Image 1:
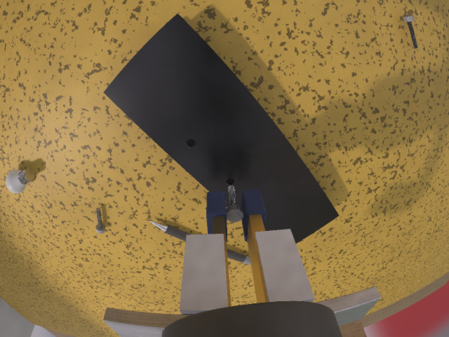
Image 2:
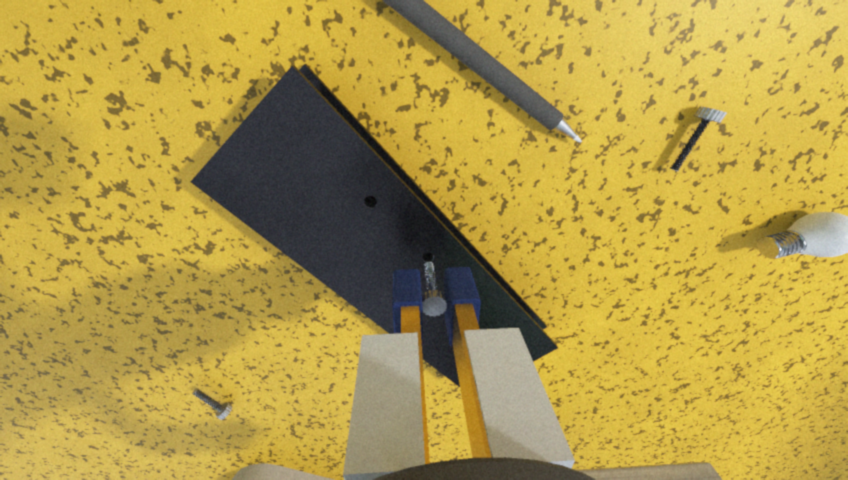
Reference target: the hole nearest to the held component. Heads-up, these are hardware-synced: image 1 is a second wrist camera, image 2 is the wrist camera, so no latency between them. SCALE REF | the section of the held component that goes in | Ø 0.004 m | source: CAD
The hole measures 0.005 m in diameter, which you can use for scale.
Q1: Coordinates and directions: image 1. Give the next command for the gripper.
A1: It's lined up and straight, so push it straight in.
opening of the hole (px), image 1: [230, 181]
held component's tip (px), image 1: [231, 187]
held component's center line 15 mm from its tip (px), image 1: [233, 202]
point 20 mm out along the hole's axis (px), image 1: [232, 200]
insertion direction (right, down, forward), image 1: [-0.05, -0.49, 0.87]
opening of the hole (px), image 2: [427, 257]
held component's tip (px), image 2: [428, 265]
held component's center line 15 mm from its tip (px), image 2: [431, 286]
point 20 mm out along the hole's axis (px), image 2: [431, 285]
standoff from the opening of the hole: 6.4 mm
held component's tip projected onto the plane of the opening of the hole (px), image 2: [427, 257]
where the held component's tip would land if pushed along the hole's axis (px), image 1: [230, 182]

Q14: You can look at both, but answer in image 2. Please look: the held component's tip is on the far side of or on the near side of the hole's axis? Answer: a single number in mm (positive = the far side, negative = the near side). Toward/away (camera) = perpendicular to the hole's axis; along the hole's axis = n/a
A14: -0.2
